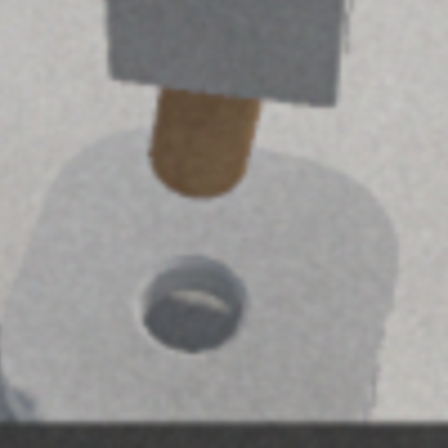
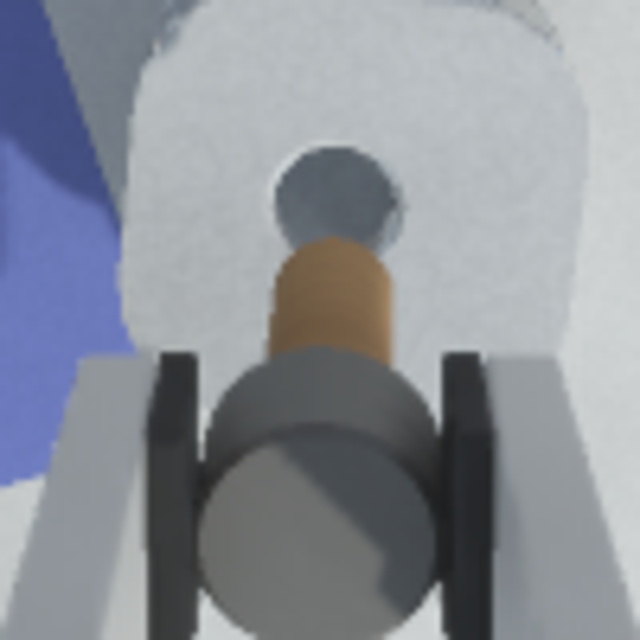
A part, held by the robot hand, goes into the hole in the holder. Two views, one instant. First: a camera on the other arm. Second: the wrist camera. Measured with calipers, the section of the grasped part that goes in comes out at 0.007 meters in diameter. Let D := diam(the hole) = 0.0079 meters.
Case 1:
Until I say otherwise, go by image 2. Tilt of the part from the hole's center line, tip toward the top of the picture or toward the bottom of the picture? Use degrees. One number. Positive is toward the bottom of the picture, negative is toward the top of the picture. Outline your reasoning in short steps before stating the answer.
Tip at (333, 295)
30 mm back along its center line: (318, 521)
If it were straight, that would be at (332, 467)
The difference has a component of 54.8 px toward the bottom of the picture
At about 19.89 px/mm, that's 54.8 / 19.89 = 2.8 mm
Its rear end leans asin(2.8 / 30) = 5° that way, so its tip points toward the top of the picture
Final answer: -5

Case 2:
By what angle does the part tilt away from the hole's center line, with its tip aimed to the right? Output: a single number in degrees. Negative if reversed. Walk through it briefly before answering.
Tip at (333, 295)
30 mm back along its center line: (318, 521)
If it were straight, that would be at (332, 467)
The difference has a component of 14.2 px to the left
At about 21.09 px/mm, that's 14.2 / 21.09 = 0.7 mm
Its rear end leans asin(0.7 / 30) = 1° that way, so its tip points to the right
Final answer: 1
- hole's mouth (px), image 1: (191, 304)
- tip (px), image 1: (198, 156)
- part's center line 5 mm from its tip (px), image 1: (206, 117)
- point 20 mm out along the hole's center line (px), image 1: (196, 157)
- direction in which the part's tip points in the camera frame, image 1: [-0.07, 0.58, 0.81]
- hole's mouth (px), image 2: (334, 207)
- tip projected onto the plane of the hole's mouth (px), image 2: (334, 209)
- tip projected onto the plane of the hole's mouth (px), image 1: (192, 305)

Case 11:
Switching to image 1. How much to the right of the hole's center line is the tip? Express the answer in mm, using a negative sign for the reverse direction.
0.1
